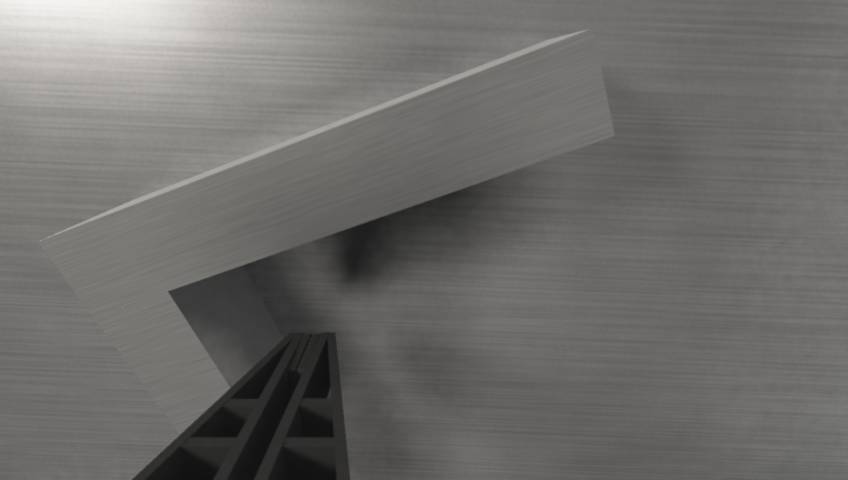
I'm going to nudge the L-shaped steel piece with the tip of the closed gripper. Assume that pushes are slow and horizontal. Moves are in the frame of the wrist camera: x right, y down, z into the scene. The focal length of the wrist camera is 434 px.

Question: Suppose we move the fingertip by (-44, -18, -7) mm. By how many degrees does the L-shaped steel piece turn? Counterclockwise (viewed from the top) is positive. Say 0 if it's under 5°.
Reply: -22
